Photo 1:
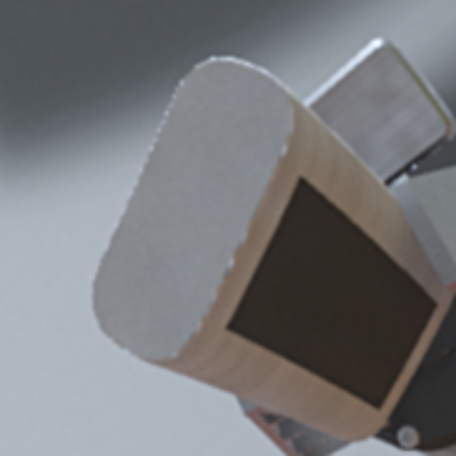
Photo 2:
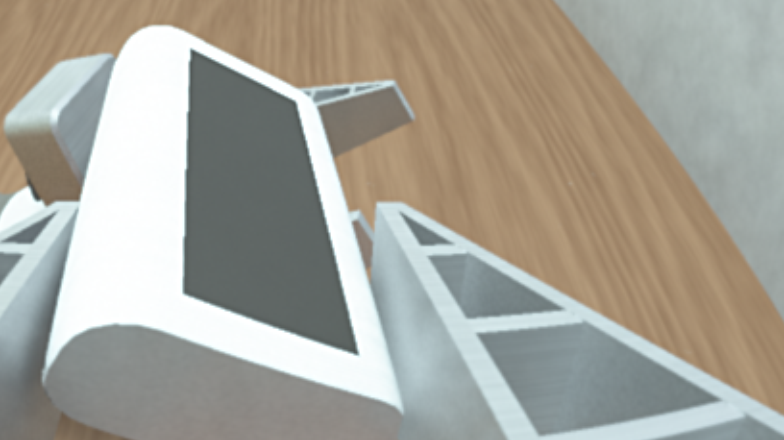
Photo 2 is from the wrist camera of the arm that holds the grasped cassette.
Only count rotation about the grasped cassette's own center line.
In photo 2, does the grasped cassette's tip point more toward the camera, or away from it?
Away

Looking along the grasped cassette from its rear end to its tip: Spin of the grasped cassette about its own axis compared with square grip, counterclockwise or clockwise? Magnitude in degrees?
Clockwise, 30.3°

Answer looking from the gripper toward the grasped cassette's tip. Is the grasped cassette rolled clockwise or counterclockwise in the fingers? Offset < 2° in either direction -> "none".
Clockwise
